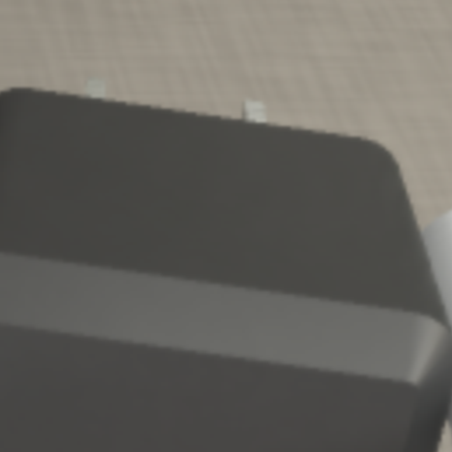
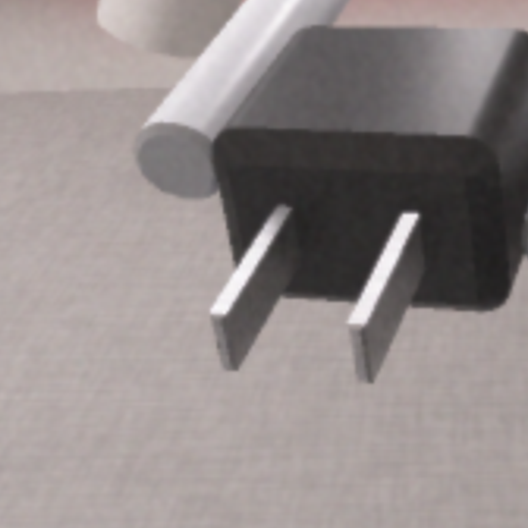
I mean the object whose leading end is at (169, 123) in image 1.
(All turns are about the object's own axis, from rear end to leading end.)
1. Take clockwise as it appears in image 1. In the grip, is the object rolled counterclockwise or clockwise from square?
clockwise
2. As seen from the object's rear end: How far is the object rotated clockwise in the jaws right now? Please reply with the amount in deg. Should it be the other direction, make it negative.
10.0
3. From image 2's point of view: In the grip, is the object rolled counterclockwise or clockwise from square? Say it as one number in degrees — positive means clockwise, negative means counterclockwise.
-10.0
